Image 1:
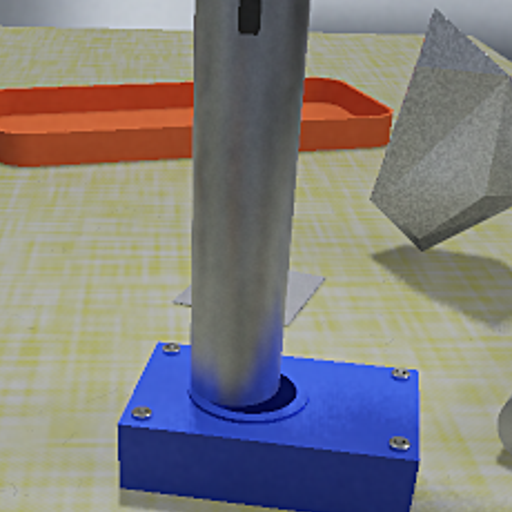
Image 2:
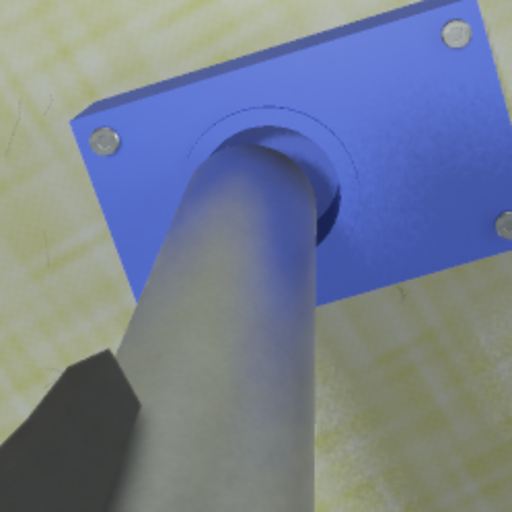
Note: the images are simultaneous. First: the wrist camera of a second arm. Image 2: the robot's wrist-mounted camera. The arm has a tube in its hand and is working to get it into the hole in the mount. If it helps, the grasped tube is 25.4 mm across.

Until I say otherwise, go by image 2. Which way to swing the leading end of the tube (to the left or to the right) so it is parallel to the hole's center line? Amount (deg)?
right, 1°
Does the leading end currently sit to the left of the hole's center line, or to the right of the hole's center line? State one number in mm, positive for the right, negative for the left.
-3.0
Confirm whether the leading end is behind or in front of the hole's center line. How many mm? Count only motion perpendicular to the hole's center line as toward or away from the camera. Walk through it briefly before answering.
Image 2: leading end at [249, 208], hole at [269, 195]
Image 1: leading end at [234, 381], hole at [248, 388]
Let g be the gap along the axis, d the offset away from image 2's camera, and s the offset to the right in image 2
s ≈ -3.0 mm
In image 2 it looks 3.2 mm out along the axis: 0.27 g + 0.96 d + 0.03 s = 3.2
In image 1 it looks 1.8 mm out along the axis: 0.87 g - 0.39 d - 0.3 s = 1.8
Solving: g = 2.3 mm, d = 2.8 mm
Final answer: behind, 2.8 mm
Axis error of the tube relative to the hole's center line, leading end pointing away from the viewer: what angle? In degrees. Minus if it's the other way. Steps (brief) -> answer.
Leading end at [249, 208]
50 mm back along its center line: [226, 322]
If it were straight, that would be at [221, 307]
The difference has a component of 13.3 px away from the viewer
At about 6.59 px/mm, that's 13.3 / 6.59 = 2.0 mm
Its back end leans asin(2.0 / 50) = 2° that way, so its leading end points toward the viewer
Final answer: -2
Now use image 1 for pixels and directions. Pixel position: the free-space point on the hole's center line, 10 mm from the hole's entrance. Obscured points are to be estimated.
[250, 357]
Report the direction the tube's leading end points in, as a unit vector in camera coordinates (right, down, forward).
[-0.02, 0.78, 0.62]
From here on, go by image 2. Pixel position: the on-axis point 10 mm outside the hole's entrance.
[266, 210]
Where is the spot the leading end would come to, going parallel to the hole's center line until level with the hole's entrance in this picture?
[250, 205]
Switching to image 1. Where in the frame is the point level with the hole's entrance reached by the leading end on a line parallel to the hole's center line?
[234, 388]
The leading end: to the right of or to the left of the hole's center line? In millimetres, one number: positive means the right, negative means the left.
-4.1
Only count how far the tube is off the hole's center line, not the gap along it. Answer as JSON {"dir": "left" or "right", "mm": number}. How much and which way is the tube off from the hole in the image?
{"dir": "left", "mm": 4.1}
